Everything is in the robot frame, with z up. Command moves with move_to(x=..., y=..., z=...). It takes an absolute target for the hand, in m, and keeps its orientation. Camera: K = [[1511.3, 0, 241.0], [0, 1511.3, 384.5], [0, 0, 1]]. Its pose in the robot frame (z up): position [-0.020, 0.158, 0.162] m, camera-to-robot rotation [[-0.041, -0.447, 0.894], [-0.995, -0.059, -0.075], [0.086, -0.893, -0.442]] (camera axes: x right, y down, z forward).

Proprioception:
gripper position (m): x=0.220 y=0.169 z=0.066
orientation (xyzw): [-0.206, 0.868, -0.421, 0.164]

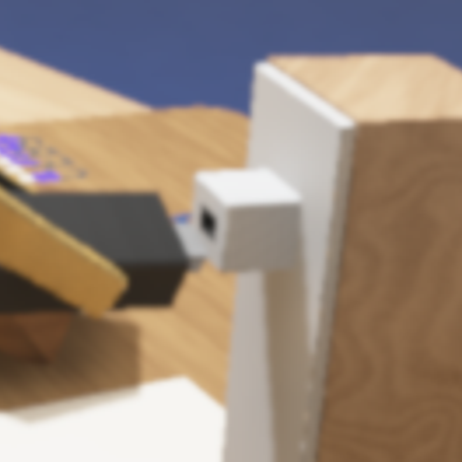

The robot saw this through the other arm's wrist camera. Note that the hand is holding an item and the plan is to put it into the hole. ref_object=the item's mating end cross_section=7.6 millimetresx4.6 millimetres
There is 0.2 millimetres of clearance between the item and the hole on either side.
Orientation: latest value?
[-0.206, 0.868, -0.421, 0.164]
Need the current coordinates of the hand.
x=0.220 y=0.169 z=0.066
